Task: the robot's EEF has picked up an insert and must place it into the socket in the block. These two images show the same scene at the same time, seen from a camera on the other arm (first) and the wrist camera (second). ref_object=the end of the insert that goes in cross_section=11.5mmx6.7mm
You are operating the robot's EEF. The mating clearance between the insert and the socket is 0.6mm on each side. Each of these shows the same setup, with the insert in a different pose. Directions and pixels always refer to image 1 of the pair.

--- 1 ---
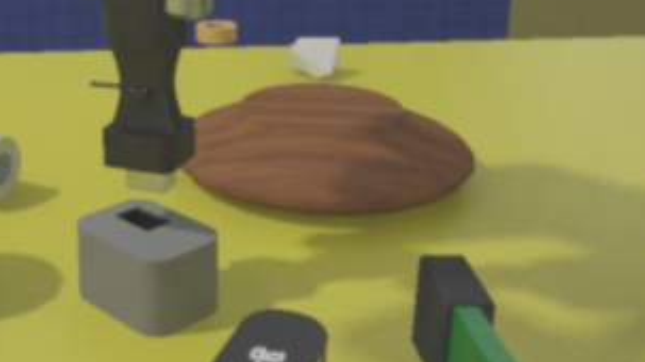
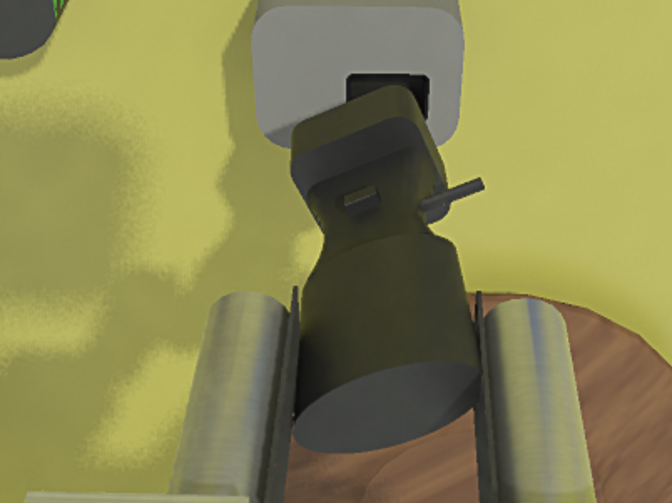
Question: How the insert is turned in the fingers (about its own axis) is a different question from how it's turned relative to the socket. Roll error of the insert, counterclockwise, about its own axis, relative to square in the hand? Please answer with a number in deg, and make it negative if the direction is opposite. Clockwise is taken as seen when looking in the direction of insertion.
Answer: 23.9
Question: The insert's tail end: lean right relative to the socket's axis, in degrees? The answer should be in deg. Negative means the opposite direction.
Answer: -1.3
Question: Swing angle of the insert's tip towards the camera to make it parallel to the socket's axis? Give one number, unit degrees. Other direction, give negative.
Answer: -1.7
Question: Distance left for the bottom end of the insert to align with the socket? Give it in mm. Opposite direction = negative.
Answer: 2
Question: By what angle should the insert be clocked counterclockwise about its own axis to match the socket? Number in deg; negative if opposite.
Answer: -24.0
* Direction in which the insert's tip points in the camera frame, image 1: [0.04, 0.97, 0.22]

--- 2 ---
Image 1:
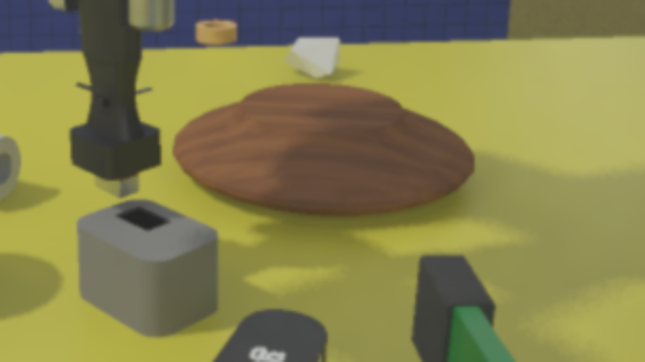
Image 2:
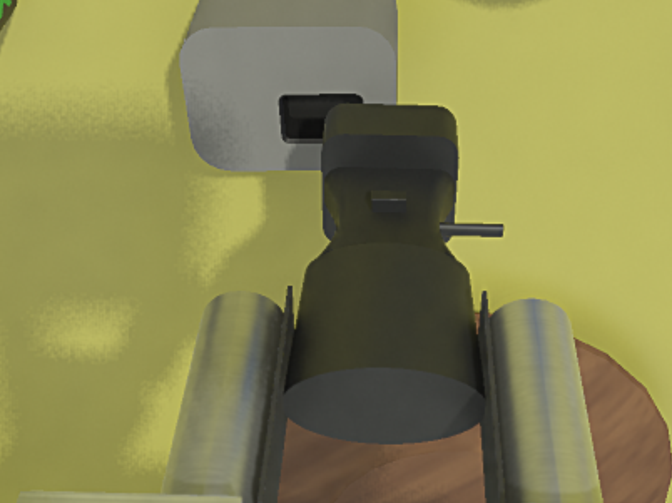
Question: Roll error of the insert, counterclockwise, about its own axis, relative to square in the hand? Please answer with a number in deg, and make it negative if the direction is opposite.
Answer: 0.0
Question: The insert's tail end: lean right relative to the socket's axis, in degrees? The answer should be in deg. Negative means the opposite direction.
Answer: -1.0
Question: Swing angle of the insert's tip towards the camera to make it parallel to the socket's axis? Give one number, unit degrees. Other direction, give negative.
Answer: 0.6
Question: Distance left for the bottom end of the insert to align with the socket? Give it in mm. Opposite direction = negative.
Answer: -7
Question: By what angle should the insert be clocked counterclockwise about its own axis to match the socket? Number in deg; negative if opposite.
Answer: 1.9
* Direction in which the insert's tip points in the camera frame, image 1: [0.04, 0.97, 0.26]

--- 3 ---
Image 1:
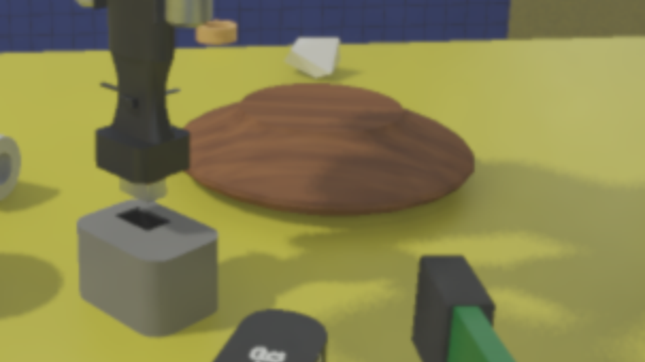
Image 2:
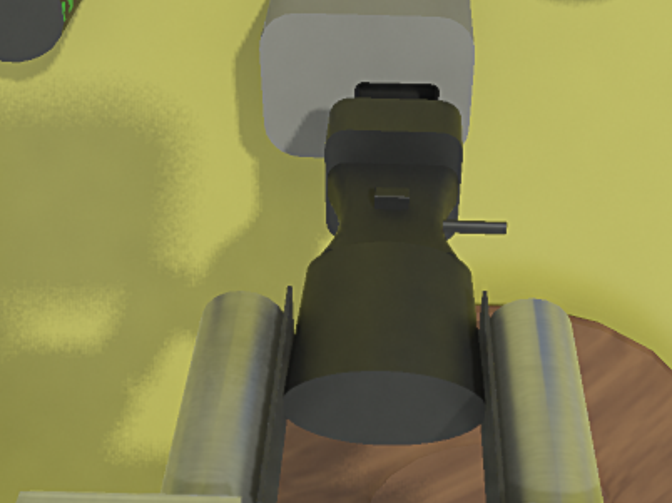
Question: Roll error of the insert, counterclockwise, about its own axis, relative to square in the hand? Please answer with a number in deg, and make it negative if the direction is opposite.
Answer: 0.0
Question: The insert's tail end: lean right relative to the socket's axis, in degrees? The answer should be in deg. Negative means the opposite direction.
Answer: 0.3
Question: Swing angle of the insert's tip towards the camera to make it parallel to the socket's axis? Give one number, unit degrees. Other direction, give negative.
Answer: 0.2
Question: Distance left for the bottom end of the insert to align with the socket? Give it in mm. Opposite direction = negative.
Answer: 0
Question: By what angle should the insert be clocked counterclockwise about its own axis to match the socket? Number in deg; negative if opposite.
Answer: 0.0
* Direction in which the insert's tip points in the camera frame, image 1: [0.01, 0.97, 0.25]

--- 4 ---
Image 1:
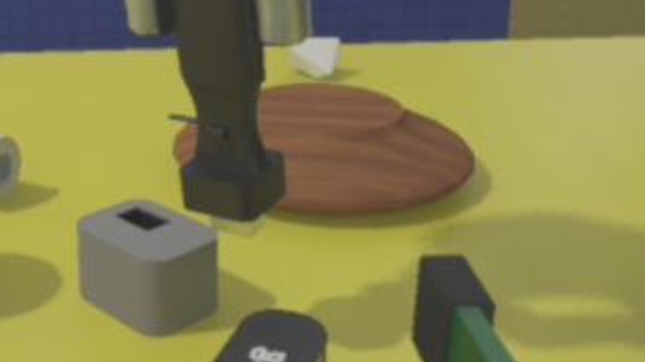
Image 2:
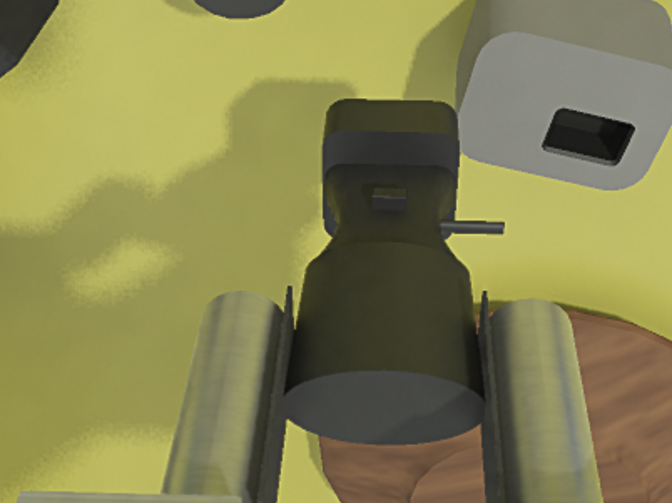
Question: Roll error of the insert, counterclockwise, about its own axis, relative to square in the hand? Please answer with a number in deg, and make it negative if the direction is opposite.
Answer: 0.0
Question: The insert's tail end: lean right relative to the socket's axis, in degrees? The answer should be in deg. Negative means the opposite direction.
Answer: -6.1
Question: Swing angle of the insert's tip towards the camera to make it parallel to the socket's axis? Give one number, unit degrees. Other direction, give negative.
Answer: 3.5
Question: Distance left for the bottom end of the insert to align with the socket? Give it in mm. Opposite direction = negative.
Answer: 24
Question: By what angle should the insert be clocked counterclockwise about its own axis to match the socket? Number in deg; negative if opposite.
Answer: -11.7
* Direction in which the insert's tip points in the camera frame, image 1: [0.13, 0.95, 0.30]
